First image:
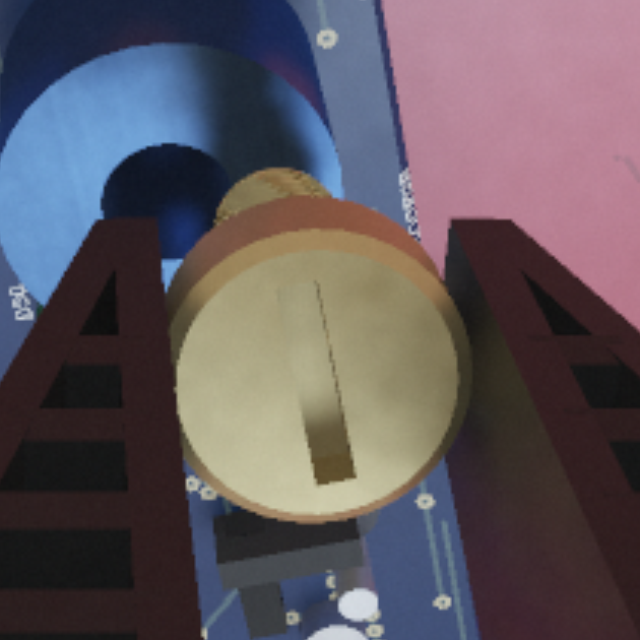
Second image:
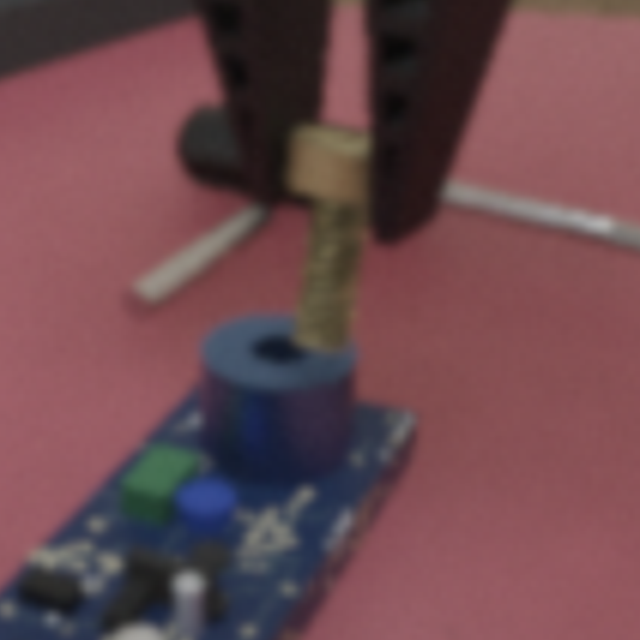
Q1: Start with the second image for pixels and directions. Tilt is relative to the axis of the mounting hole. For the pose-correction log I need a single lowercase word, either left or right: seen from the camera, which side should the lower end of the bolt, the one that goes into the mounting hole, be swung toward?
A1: right

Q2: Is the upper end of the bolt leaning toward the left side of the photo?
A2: No

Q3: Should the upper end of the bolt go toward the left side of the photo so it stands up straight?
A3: Yes

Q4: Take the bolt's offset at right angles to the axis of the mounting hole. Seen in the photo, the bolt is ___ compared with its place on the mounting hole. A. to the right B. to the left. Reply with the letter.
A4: A

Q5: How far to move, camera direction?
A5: 3.6 mm away from the camera.

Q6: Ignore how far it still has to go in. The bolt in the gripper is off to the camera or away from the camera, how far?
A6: To the camera, 3.6 mm.

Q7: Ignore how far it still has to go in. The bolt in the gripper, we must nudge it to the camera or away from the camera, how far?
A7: Away from the camera, 3.6 mm.

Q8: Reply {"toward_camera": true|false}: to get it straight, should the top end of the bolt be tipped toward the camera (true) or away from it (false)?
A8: {"toward_camera": true}

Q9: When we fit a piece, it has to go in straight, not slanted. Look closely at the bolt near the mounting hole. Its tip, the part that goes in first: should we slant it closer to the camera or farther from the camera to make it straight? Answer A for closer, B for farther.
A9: B
